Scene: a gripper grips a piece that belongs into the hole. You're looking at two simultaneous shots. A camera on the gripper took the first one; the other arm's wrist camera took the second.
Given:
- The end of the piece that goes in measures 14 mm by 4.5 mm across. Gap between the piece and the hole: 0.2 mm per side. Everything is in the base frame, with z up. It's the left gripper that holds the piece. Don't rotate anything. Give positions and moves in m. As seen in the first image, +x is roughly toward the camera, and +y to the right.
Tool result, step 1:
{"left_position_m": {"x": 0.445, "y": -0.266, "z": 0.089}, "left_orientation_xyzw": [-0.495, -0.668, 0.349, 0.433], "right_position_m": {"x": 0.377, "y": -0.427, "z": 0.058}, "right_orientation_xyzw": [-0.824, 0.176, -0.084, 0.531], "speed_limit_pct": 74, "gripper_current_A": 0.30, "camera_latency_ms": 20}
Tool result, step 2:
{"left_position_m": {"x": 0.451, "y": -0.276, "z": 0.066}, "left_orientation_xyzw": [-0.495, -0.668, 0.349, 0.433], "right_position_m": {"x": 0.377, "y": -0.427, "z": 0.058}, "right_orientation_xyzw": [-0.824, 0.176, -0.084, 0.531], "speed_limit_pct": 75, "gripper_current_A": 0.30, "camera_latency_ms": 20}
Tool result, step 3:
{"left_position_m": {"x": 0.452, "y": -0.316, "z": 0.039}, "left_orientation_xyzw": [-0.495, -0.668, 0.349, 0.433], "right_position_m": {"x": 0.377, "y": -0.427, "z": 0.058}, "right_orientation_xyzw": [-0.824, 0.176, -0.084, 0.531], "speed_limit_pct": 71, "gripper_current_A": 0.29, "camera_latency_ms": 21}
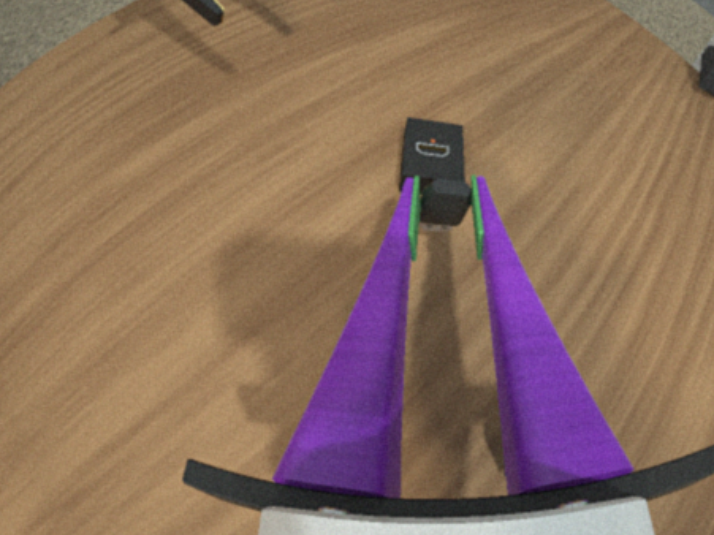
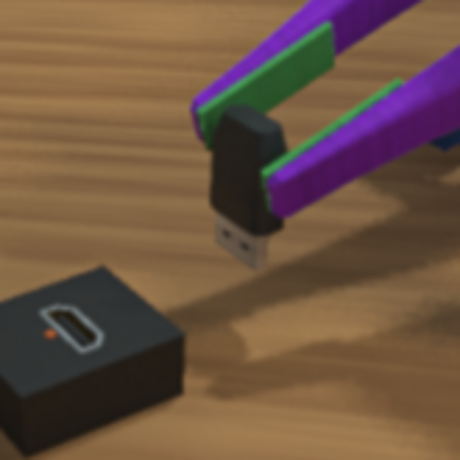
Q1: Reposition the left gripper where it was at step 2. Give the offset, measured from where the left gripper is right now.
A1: {"x": -0.001, "y": 0.040, "z": 0.027}

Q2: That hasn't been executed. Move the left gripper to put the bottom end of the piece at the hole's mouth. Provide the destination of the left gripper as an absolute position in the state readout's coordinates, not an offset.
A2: {"x": 0.411, "y": -0.323, "z": 0.038}

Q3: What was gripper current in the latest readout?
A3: 0.29 A

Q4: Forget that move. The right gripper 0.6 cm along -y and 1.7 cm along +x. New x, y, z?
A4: {"x": 0.394, "y": -0.433, "z": 0.058}
